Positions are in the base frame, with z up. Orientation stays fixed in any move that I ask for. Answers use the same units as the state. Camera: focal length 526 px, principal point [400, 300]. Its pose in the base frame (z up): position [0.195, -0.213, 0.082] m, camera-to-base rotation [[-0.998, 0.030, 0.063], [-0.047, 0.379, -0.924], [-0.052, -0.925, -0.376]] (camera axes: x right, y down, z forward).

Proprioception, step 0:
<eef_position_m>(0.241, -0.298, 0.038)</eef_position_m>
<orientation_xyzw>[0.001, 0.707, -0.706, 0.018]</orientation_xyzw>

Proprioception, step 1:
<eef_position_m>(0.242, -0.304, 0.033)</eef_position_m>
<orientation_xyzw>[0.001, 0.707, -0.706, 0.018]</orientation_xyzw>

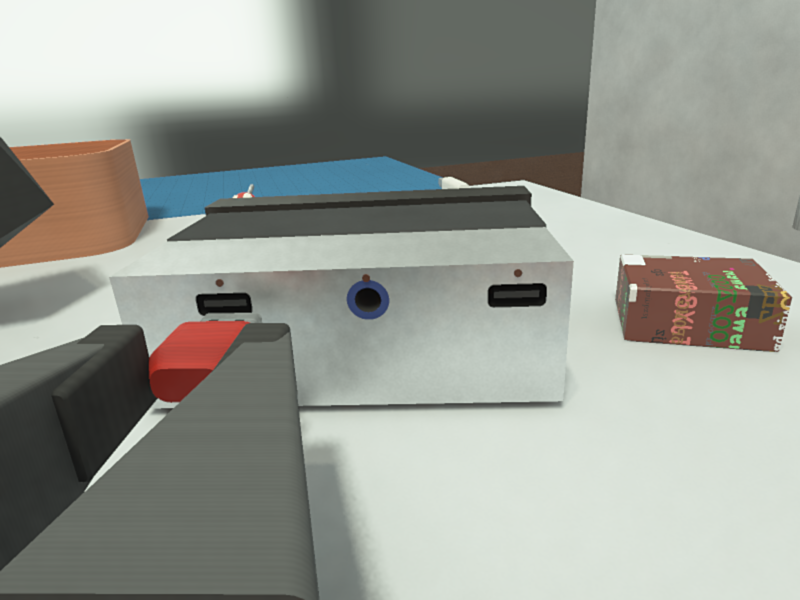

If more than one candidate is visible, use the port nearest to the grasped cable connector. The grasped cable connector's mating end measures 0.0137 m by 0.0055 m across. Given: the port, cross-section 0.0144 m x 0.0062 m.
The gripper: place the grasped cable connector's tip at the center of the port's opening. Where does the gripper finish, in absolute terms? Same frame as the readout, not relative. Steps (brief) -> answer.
Now at (0.242, -0.304, 0.033)
Move by (0.006, -0.009, 0.001)
x: 0.242 + 0.006 = 0.248
y: -0.304 - 0.009 = -0.313
z: 0.033 + 0.001 = 0.034
Answer: (0.248, -0.313, 0.034)
